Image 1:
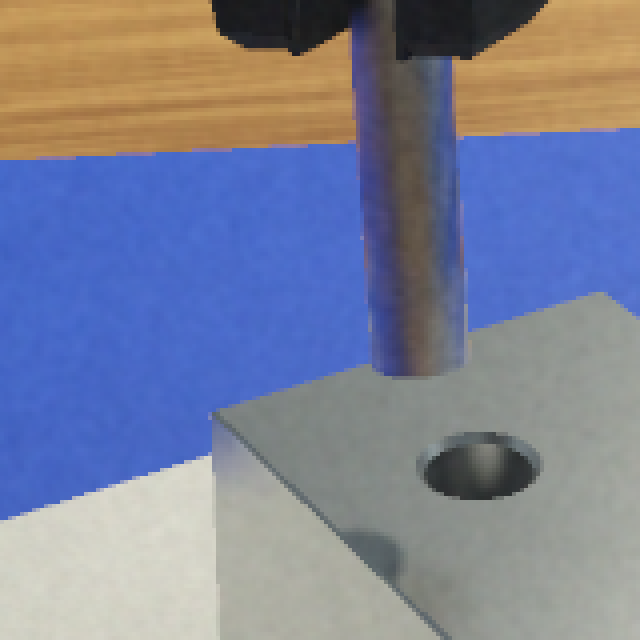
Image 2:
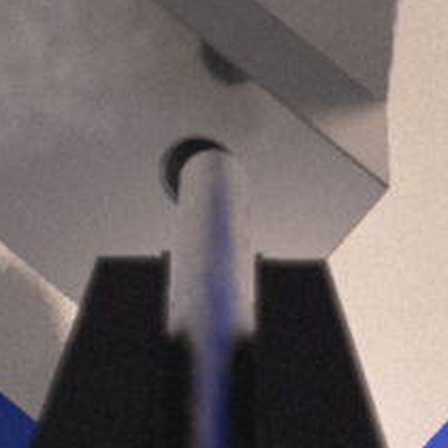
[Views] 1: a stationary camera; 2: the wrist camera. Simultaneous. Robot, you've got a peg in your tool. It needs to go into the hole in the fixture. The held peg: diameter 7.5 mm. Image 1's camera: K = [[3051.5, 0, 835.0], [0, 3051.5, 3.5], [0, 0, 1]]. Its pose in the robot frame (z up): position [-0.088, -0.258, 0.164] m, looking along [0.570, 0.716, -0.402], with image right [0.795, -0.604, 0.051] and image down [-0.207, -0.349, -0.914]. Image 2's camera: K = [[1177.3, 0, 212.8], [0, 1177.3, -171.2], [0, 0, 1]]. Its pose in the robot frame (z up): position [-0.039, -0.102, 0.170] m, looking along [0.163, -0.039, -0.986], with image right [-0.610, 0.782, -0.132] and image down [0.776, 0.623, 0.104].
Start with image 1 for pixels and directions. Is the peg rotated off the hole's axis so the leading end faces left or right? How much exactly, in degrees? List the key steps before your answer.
Leading end at (420,361)
20 mm back along its center line: (404,107)
If it were straight, that would be at (419,124)
The difference has a component of 15.3 px left
At about 13.65 px/mm, that's 15.3 / 13.65 = 1.1 mm
Its tail end leans asin(1.1 / 20) = 3° that way, so its leading end points right
So: right, 3°
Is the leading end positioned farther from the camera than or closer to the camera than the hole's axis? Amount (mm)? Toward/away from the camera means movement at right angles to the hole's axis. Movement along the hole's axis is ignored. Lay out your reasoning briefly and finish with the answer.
Image 1: leading end at (420,361), hole at (479,465)
Image 2: leading end at (213,180), hole at (198,173)
Let g be the gap along the axis, d the offset away from image 1's camera, and s the offset to the right in image 1
s ≈ -4.5 mm
In image 1 it looks 7.9 mm out along the axis: 0.84 g + 0.54 d + 0.01 s = 7.9
In image 2 it looks 1.9 mm across the axis (right is positive): 0.65 d - 0.76 s = 1.9
Solving: g = 11.0 mm, d = -2.3 mm
So: closer, 2.3 mm
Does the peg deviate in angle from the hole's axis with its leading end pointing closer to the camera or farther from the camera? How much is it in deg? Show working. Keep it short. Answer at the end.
Leading end at (420,361)
20 mm back along its center line: (404,107)
If it were straight, that would be at (419,124)
The difference has a component of 22.5 px farther from the camera
At about 5.94 px/mm, that's 22.5 / 5.94 = 3.8 mm
Its tail end leans asin(3.8 / 20) = 11° that way, so its leading end points closer to the camera
So: closer, 11°
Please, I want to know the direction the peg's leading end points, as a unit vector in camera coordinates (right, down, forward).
[0.03, 0.97, 0.23]
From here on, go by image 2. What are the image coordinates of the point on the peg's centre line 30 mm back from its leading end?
(210,369)
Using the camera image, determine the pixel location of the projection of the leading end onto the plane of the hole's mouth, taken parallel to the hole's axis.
(225,144)
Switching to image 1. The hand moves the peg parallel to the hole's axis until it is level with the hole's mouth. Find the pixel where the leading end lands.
(421,482)
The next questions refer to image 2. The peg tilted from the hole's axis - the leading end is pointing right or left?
left
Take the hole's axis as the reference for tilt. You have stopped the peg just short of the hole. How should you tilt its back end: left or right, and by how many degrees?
Left, 9°
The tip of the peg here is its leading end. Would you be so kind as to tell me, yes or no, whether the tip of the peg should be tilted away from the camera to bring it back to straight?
Yes
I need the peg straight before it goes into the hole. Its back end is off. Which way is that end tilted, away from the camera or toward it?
Away from the camera.
